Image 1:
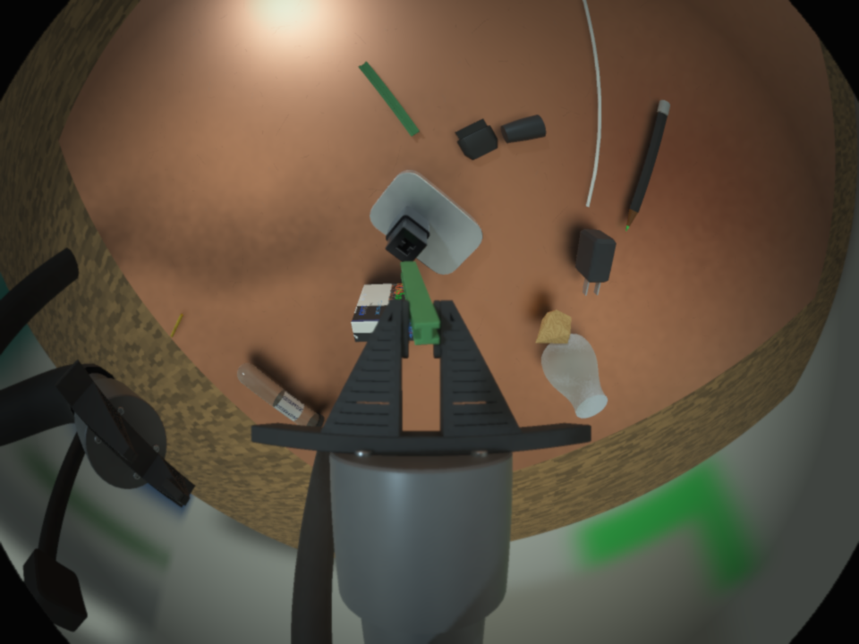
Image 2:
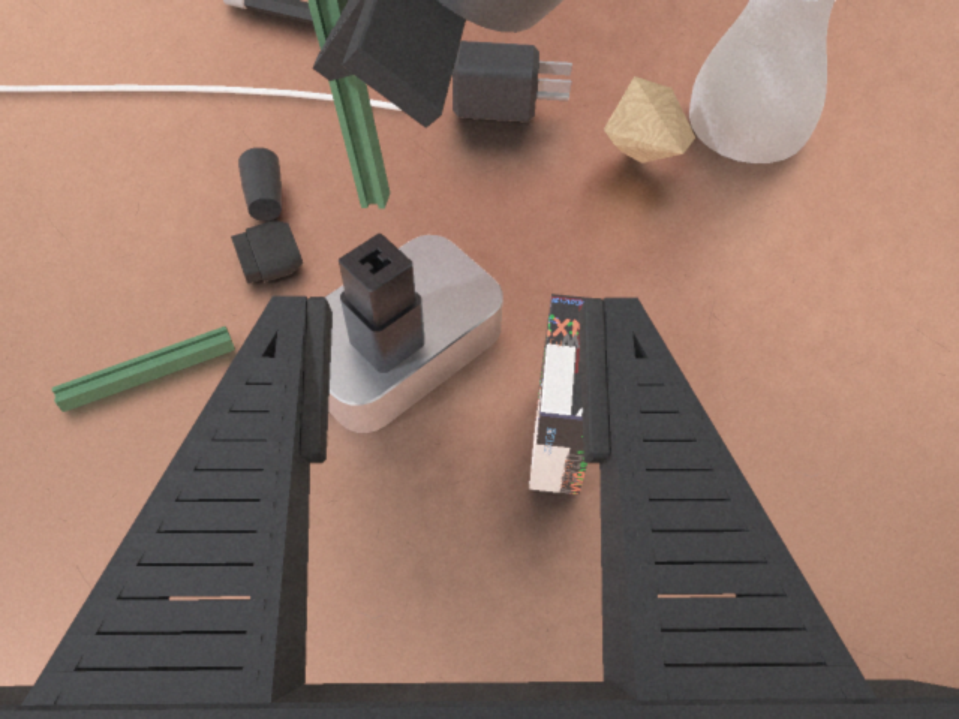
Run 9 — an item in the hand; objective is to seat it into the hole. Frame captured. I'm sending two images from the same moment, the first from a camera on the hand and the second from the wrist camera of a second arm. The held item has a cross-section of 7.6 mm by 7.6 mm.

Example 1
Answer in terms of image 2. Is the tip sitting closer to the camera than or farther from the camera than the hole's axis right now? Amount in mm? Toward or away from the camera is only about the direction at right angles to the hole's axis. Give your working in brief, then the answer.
Image 2: tip at x=376, y=201, hole at x=375, y=260
Image 1: tip at x=408, y=268, hole at x=406, y=246
Let g be the gap along the axis, d the offset away from image 2's camera, and s the offset to the right in image 2
s ≈ 2.8 mm
In image 2 it looks 18.0 mm out along the axis: 0.64 g + 0.77 d - 0.01 s = 18.0
In image 1 it looks 2.6 mm across the axis (right is positive): 0.89 d + 0.45 s = 2.6
Solving: g = 26.4 mm, d = 1.5 mm
=> farther, 1.5 mm

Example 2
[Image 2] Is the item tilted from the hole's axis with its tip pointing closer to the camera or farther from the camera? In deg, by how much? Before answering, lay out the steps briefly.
If it were straight, the item would be seen about 43° from end-on
It's seen about 53° from end-on
Its back end leans 53 - 43 = 10° farther from the camera, so its tip points closer to the camera
=> closer, 10°

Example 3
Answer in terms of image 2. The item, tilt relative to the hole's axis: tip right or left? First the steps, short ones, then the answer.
Tip at x=376, y=201
50 mm back along its center line: x=340, y=51
If it were straight, that would be at x=358, y=67
The difference has a component of 15.9 px left
At about 3.86 px/mm, that's 15.9 / 3.86 = 4.1 mm
Its back end leans asin(4.1 / 50) = 5° that way, so its tip points right
=> right

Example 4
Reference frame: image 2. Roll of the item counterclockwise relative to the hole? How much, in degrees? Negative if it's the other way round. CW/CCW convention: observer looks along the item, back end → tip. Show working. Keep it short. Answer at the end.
Across its tip, its midline runs from x=364, y=201 to x=388, y=201
Matched to the hole, that would run from x=368, y=196 to x=383, y=206
So it's rolled about 39° counterclockwise
=> +39

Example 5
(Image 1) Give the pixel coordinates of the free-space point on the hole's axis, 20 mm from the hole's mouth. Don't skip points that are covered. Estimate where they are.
x=404, y=259

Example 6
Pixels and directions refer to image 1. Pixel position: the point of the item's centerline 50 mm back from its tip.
x=419, y=308

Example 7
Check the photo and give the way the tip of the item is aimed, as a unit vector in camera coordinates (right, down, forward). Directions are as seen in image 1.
[-0.15, -0.45, 0.88]

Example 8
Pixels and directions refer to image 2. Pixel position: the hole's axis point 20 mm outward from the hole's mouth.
x=369, y=220

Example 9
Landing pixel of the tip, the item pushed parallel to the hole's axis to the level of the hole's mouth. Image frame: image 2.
x=383, y=256

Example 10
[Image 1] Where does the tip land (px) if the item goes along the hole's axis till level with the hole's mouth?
x=409, y=250

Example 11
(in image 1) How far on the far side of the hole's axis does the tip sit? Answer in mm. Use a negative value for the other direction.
+1.9
